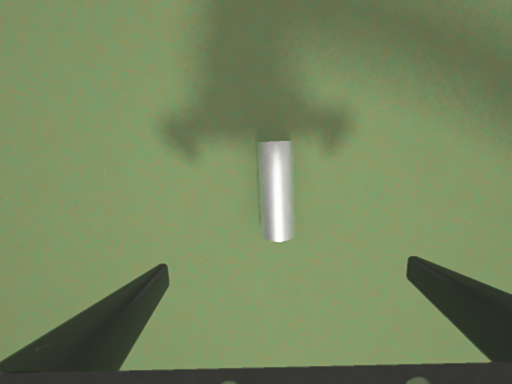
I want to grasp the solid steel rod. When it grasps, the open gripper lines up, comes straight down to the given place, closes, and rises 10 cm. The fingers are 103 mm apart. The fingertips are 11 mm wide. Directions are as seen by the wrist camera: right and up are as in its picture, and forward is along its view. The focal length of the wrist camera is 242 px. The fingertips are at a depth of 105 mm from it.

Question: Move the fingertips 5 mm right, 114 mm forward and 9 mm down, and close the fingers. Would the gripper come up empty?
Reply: Yes
